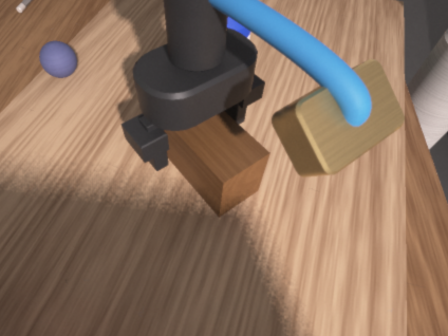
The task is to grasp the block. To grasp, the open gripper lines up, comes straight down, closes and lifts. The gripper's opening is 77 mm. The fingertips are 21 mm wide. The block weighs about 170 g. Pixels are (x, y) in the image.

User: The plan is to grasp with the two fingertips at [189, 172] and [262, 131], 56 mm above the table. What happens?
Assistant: It's held firmly, and lifts cleanly.
